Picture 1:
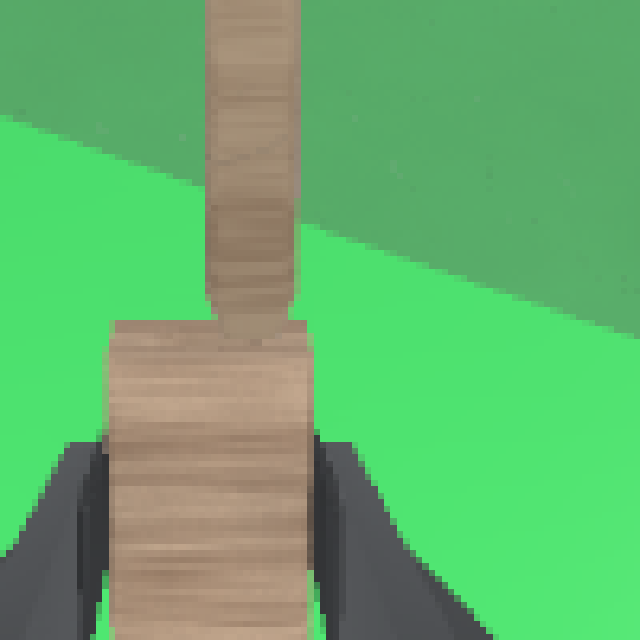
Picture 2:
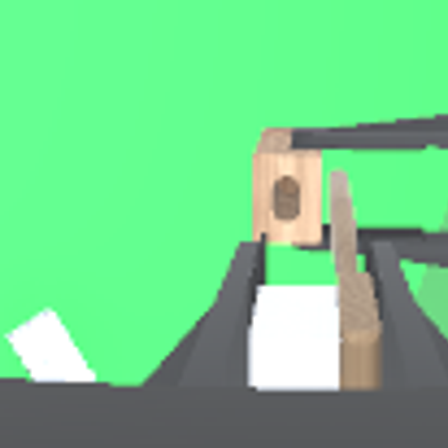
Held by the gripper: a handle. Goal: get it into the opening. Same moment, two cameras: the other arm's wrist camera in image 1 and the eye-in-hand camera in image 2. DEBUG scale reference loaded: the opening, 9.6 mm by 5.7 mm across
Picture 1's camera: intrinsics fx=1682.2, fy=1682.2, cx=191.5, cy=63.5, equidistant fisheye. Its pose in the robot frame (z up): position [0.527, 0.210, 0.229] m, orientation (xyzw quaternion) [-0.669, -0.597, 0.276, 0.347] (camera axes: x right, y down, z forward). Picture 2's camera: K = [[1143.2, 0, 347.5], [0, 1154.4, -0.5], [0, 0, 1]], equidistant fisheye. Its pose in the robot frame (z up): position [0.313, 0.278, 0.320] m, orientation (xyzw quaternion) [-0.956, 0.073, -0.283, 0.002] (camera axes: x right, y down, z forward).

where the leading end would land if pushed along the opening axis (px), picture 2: (337, 182)
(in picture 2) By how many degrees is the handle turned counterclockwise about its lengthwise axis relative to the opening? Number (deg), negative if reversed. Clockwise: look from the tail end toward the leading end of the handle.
0
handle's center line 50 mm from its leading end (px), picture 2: (343, 236)
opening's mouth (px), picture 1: (209, 338)
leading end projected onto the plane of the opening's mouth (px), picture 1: (250, 371)
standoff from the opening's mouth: 3.1 mm
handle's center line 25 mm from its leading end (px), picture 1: (251, 44)
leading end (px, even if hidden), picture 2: (337, 185)
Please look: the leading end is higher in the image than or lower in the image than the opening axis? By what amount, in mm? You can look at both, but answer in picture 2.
higher, 3.4 mm
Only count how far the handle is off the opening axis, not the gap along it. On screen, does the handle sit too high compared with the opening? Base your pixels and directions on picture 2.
Yes
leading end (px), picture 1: (251, 336)
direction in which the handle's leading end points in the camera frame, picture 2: [-0.03, 0.00, 1.00]
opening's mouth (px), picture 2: (286, 199)
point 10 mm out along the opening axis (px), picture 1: (209, 232)
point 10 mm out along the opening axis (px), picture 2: (285, 208)
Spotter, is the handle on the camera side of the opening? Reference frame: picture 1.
Yes
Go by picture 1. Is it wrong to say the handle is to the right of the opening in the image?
No
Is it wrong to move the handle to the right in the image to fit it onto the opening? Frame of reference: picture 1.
Yes
